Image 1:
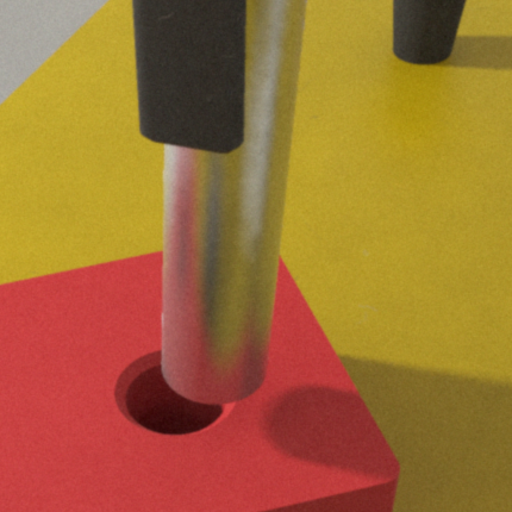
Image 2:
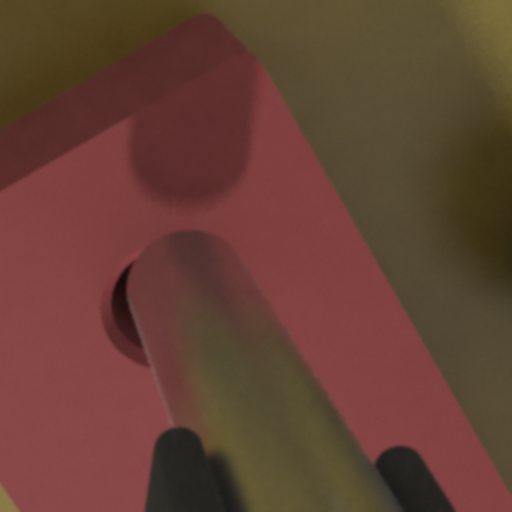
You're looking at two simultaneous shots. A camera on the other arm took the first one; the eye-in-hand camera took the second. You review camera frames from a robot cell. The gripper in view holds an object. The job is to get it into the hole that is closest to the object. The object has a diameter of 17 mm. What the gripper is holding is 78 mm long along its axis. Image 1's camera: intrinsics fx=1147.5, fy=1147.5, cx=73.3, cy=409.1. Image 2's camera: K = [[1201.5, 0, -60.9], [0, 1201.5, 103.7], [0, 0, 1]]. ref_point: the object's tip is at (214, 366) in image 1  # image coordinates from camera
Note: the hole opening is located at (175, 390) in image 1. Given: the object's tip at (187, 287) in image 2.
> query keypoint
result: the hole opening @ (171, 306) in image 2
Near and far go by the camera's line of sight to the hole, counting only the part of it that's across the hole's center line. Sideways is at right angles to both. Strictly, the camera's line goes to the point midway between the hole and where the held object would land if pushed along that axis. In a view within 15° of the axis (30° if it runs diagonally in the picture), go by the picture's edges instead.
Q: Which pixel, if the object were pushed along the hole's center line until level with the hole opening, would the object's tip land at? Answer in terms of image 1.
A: (213, 400)
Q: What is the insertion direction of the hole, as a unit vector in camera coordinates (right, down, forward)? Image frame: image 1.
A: [0.08, 0.69, 0.72]
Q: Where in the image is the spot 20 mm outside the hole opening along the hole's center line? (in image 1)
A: (173, 300)
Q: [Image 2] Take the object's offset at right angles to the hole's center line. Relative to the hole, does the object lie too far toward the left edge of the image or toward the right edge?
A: It lies too far toward the right edge.
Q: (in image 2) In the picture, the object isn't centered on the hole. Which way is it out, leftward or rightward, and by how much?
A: Rightward, 3.2 mm
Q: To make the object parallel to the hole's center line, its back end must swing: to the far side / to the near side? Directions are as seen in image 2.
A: far side
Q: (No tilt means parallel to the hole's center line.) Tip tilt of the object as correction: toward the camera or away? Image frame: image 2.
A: As correction, the tip should be tilted 2° toward the camera.
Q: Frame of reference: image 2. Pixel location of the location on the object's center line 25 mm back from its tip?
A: (226, 367)
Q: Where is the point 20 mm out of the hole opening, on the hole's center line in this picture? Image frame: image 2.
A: (195, 373)
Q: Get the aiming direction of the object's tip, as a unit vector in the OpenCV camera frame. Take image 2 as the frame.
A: [0.01, -0.23, 0.97]
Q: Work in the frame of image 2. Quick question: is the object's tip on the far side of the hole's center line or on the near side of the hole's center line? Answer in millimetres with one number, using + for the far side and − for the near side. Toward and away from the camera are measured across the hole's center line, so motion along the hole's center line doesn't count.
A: -6.0
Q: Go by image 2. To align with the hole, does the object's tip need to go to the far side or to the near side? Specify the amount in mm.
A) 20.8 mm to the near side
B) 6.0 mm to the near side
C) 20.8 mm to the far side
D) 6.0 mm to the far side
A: D
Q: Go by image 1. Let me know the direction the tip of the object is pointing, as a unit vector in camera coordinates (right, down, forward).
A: [0.05, 0.68, 0.73]
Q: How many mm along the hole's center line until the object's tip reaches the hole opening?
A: 8.0 mm
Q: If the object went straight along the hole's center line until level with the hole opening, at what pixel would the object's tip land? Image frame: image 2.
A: (178, 264)
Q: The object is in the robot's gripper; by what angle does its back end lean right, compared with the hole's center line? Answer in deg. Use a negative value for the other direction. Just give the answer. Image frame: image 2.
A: 1
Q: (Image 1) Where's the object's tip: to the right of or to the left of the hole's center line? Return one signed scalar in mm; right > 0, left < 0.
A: 6.3
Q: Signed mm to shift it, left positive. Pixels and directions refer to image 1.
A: 6.3 mm
